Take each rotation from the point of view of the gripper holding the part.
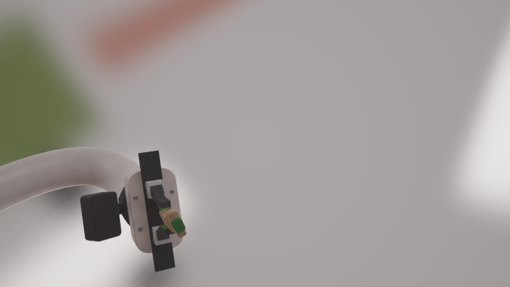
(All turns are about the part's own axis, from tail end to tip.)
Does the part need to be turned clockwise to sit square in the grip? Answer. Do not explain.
no
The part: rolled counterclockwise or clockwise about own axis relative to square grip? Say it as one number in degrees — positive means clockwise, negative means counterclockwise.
18
